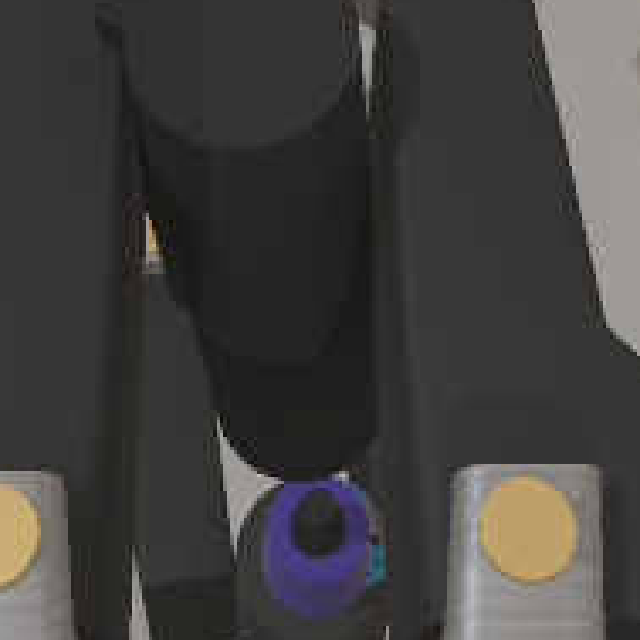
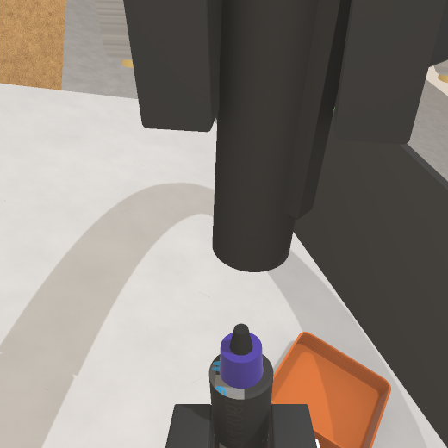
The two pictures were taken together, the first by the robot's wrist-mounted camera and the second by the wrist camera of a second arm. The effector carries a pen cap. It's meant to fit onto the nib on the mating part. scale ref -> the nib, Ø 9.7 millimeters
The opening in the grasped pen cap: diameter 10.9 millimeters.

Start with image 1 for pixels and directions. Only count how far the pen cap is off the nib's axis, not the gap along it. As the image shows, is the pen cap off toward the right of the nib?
No

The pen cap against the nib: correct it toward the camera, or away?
toward the camera

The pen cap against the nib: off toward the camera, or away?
away

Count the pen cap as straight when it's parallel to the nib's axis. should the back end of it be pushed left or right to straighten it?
right

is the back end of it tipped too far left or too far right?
left
